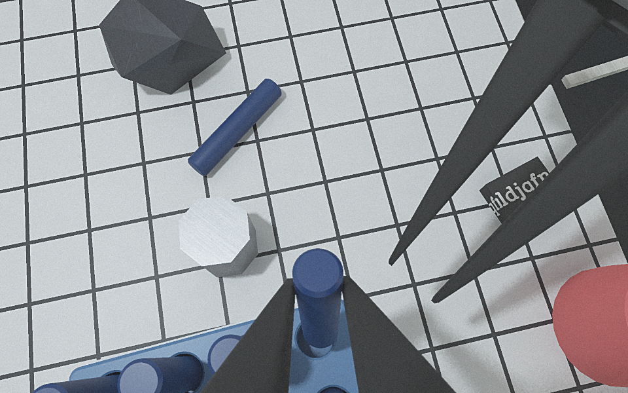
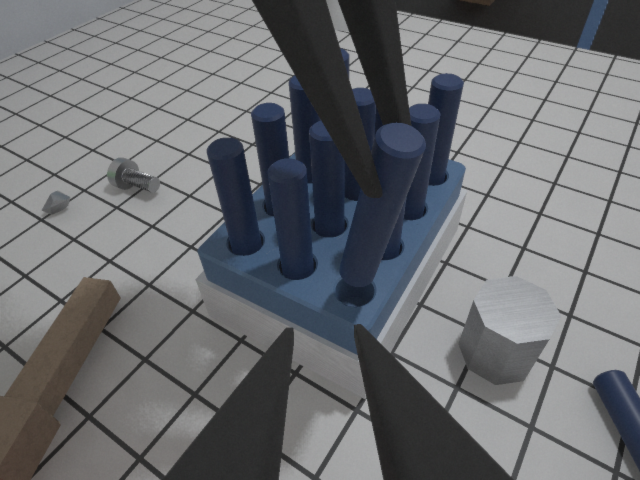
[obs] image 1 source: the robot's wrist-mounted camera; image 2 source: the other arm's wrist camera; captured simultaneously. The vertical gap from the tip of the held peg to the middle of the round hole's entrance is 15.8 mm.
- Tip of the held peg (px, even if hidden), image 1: [320, 330]
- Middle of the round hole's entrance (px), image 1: [315, 337]
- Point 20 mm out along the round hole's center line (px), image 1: [315, 336]
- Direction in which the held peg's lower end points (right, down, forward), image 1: [0.02, 0.49, 0.87]
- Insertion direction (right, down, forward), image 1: [0.00, 0.32, 0.95]
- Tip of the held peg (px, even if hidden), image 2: [356, 273]
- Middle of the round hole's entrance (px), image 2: [354, 289]
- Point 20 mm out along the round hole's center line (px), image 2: [355, 260]
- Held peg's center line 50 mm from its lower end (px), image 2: [382, 195]
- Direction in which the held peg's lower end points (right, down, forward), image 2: [-0.11, 0.59, 0.80]
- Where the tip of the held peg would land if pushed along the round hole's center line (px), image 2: [355, 295]
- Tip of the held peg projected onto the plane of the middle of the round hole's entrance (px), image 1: [319, 331]
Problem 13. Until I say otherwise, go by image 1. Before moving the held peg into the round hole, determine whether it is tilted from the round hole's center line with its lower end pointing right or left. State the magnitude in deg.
Right, 1°
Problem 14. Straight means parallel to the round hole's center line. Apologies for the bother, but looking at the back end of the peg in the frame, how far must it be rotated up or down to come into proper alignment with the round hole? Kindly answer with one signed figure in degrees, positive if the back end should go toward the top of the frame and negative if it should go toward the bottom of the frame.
-11°
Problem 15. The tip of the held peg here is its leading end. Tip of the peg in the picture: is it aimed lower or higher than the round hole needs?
lower
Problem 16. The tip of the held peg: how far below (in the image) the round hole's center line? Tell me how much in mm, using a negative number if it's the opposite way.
-3
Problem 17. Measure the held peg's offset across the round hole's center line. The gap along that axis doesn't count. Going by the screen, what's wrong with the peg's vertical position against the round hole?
It's high
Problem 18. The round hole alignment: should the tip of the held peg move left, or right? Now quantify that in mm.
Left, 2 mm
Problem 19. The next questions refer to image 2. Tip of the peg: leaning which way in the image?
Left
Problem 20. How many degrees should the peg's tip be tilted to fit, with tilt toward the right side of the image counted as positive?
9°
